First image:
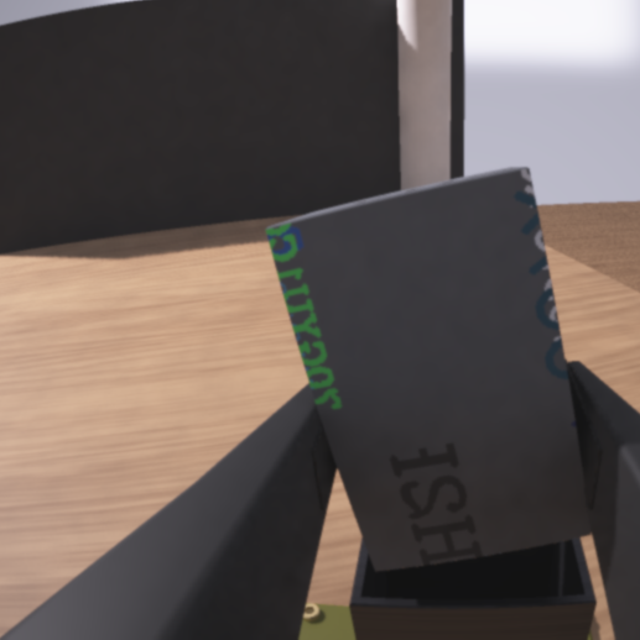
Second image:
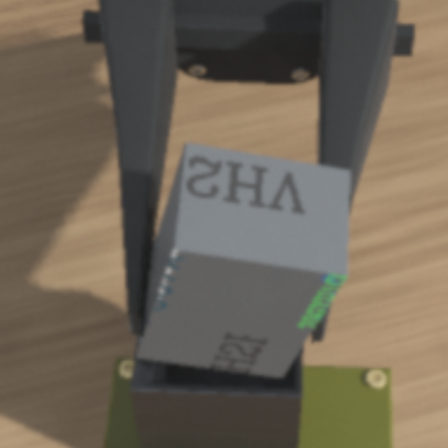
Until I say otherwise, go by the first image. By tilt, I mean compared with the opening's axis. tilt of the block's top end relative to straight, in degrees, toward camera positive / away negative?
-6°
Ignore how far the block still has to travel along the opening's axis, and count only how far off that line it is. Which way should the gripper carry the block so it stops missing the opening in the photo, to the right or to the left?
It should carry it to the left.
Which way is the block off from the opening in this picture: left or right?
right
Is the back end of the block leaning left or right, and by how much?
Left, 13°
